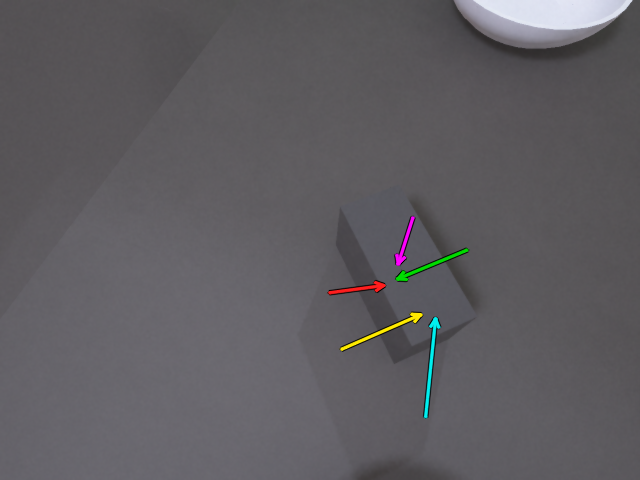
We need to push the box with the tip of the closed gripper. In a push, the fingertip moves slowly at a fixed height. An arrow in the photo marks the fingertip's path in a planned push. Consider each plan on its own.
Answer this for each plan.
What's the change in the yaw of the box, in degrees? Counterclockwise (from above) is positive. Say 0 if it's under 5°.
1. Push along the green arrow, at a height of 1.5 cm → 0
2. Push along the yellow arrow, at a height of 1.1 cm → 45
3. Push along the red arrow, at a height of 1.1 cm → 0
